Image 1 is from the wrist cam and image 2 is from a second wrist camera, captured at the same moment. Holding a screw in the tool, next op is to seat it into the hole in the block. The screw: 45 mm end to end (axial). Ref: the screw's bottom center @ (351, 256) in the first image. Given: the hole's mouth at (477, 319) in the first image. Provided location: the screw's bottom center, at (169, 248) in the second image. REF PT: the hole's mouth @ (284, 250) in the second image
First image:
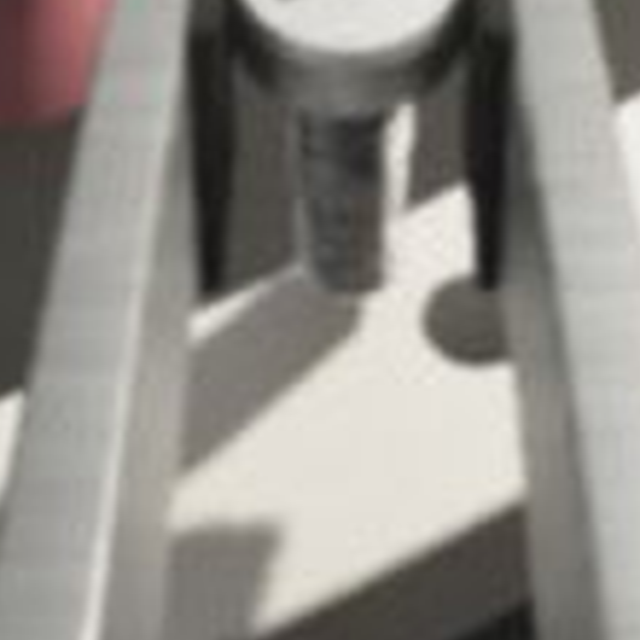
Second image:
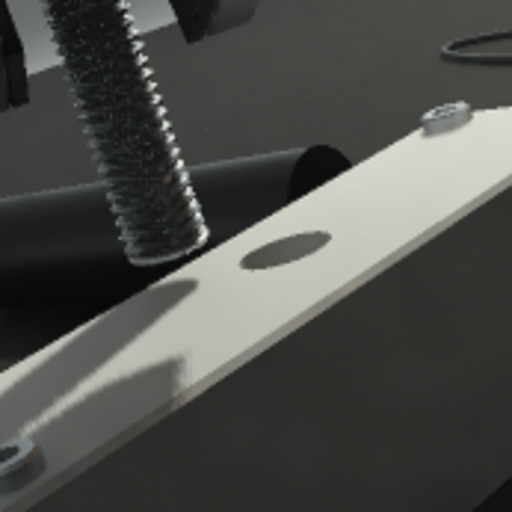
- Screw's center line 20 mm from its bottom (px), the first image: (350, 138)
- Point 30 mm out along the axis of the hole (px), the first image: (494, 129)
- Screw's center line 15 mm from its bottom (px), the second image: (126, 126)
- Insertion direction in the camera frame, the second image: [0.33, 0.94, 0.05]
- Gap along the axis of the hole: 4 mm
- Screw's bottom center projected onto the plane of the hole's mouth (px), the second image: (180, 279)
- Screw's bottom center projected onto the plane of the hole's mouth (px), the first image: (351, 277)
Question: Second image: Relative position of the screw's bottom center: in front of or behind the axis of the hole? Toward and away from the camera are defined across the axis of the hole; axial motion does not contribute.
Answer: Behind
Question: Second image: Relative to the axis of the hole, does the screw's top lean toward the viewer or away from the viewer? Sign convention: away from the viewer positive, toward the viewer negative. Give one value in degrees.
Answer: -2.7
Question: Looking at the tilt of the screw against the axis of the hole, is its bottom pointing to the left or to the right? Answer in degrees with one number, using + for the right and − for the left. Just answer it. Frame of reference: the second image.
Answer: -0.2
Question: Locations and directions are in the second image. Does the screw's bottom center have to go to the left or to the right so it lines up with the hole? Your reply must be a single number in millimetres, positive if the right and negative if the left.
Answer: 12
